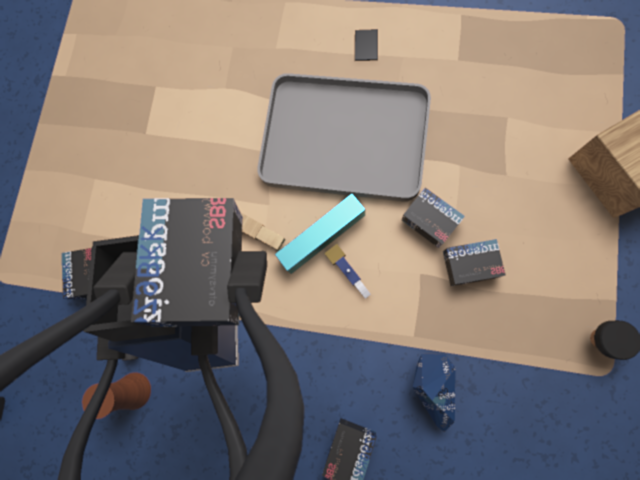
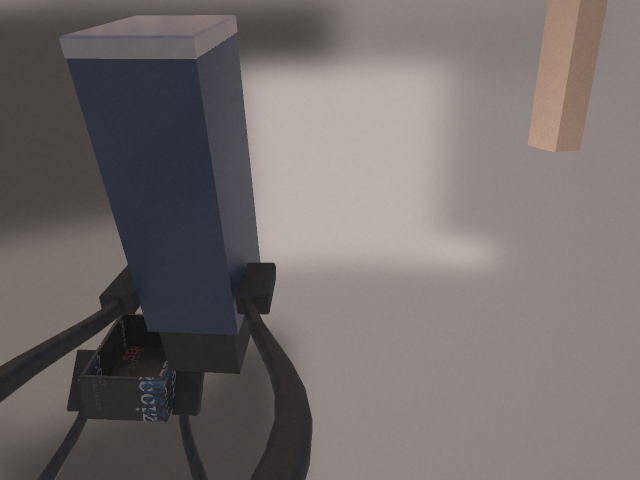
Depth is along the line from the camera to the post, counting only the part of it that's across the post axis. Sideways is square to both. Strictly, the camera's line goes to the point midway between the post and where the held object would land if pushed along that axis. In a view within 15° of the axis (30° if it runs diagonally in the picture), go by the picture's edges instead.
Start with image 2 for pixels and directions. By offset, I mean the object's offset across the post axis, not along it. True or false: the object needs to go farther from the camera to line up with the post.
False
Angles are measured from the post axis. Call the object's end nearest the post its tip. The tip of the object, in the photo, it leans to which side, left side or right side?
right
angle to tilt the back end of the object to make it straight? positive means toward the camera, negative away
-4°
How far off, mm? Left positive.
30 mm
